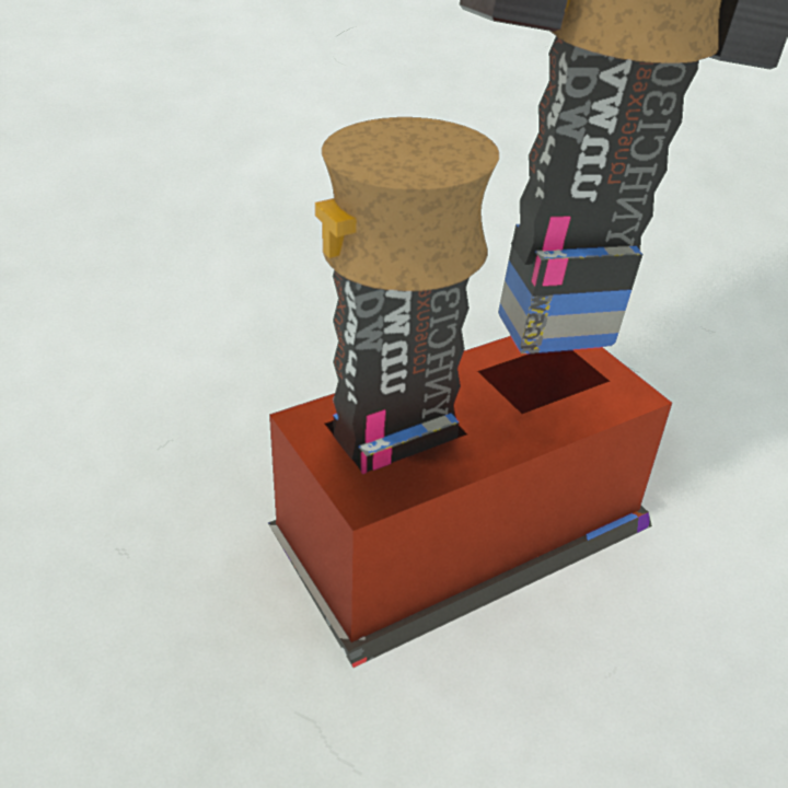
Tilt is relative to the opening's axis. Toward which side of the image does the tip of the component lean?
Left
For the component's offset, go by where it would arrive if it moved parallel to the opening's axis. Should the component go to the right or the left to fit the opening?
It should go to the left.
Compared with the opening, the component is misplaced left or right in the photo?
Right
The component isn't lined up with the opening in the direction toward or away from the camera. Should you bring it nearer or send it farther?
Farther
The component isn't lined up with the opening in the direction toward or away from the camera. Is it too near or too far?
Too near
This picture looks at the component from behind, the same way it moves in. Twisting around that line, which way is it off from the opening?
Clockwise.
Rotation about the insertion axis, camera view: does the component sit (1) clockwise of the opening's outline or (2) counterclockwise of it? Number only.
1
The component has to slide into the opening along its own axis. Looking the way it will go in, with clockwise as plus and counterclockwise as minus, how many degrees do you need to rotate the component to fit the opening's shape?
-16°
